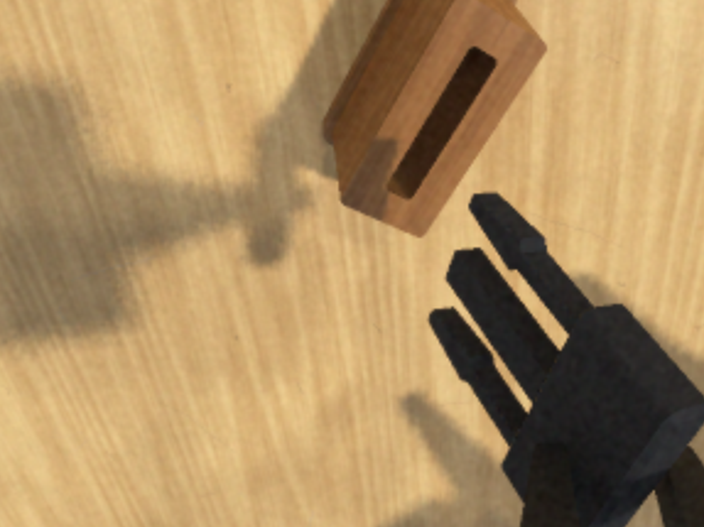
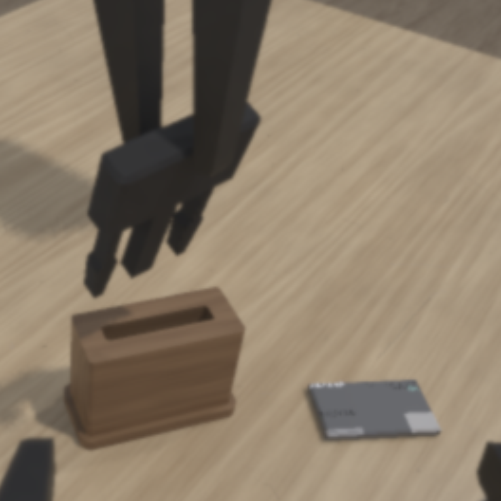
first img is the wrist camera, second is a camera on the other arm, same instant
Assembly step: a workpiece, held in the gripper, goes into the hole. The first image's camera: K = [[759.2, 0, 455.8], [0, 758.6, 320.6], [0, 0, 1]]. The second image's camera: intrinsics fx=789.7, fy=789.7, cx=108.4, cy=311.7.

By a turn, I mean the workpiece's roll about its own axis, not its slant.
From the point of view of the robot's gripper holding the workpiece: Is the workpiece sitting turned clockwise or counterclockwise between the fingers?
Clockwise

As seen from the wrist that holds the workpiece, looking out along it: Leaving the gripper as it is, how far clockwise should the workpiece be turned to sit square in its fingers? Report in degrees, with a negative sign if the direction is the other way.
-19

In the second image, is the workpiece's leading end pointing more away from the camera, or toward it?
Away

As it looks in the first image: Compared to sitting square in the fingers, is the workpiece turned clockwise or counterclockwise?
Clockwise

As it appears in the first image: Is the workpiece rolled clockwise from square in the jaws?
Yes
